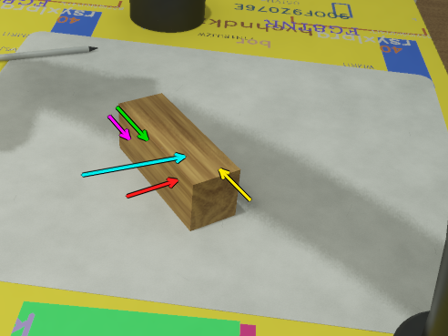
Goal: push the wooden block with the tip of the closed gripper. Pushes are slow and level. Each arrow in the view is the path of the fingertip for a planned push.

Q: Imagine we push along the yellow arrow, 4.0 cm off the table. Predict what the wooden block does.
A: It slides along with almost no turn.
